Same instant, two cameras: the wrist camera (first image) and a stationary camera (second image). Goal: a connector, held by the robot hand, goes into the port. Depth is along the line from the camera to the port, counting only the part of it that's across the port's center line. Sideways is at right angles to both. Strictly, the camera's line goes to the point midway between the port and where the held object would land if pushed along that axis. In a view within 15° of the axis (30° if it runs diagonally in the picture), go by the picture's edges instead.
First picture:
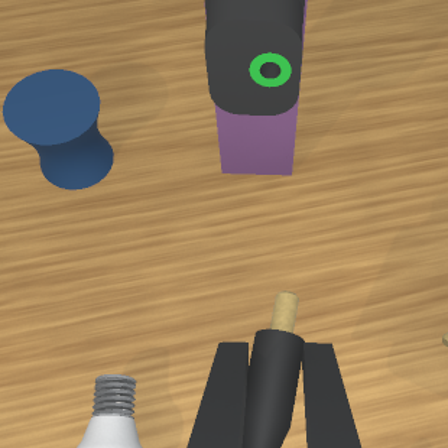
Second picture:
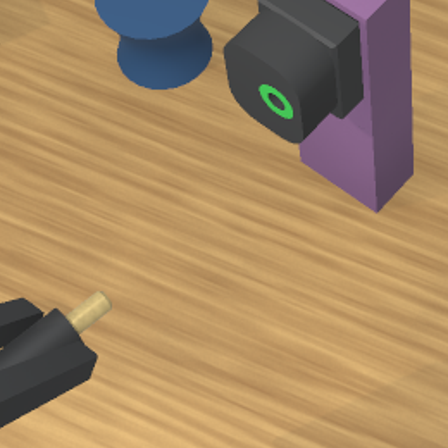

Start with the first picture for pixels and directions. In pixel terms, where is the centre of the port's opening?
(270, 70)

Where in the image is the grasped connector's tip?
(288, 294)

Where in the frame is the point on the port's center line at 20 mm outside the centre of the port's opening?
(269, 129)

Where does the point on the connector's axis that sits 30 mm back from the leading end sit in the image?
(265, 419)

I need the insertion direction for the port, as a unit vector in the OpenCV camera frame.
[0.01, -0.94, 0.34]

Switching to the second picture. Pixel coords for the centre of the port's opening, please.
(276, 101)

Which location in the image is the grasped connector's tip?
(107, 297)

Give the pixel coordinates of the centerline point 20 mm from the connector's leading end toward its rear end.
(38, 351)

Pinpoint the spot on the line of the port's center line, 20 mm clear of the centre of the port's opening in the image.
(224, 153)

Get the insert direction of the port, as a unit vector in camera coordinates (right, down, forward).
[0.63, -0.63, 0.45]

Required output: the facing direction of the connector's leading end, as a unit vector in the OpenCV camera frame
[0.75, -0.57, 0.34]

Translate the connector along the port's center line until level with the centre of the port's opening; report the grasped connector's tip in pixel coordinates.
(291, 112)

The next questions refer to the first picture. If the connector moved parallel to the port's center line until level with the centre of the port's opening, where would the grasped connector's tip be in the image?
(288, 72)

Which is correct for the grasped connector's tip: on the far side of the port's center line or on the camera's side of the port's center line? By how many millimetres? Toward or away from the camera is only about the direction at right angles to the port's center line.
far side, 0.5 mm

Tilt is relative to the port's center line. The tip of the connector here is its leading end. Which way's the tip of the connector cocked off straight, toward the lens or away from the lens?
Toward

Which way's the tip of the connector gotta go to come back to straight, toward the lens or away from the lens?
Away

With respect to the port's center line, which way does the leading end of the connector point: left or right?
right

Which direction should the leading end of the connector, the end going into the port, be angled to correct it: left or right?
left

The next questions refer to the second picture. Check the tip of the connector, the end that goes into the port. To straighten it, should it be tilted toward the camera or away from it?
Away from it

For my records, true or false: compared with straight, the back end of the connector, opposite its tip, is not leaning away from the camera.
False
